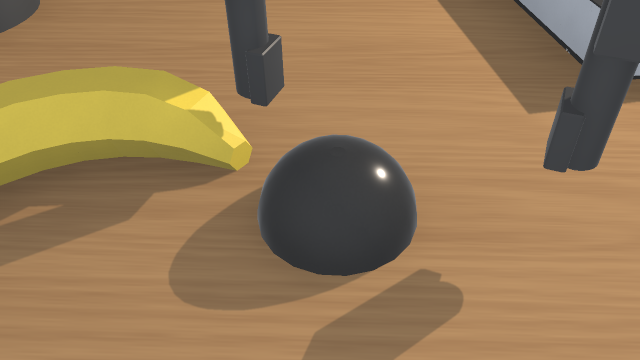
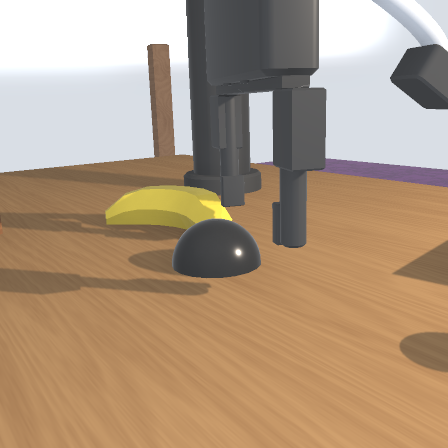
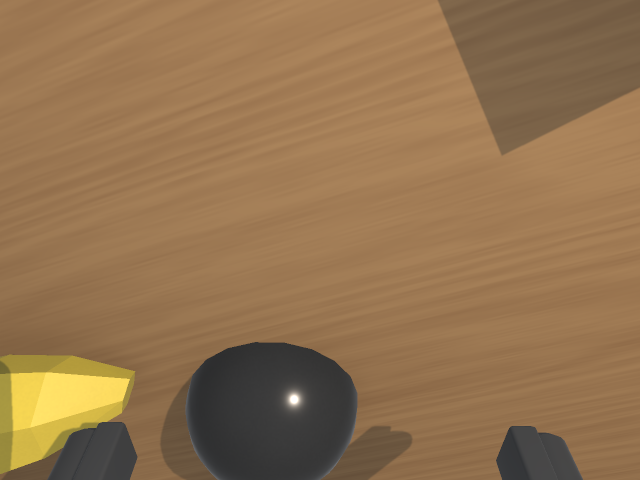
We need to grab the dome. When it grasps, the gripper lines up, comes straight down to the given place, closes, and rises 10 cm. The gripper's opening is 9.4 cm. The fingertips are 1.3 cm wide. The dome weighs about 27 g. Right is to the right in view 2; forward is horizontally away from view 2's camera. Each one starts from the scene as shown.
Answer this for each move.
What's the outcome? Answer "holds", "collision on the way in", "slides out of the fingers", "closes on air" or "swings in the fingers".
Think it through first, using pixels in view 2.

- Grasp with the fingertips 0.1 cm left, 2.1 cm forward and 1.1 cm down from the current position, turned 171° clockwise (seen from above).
Open fingertips: (222, 216) and (292, 248)
Their height above the table: 1.7 cm
Way in: a finger hits the banana at (214, 201).
Answer: collision on the way in

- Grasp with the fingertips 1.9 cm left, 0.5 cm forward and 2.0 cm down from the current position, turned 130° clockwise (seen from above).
Open fingertips: (160, 245) and (298, 259)
Their height above the table: 0.8 cm
Way in: clear.
The fingers overlap it by 2.0 cm from their tips.
Width at the pads: 5.2 cm
Once gripped, the pads press on it about 20° from head-on.
Weight: about 27 g
Center of mass: (216, 246), 0.1 cm horizontally from the middle of where it's gripped
The pads can hold that.
Answer: holds
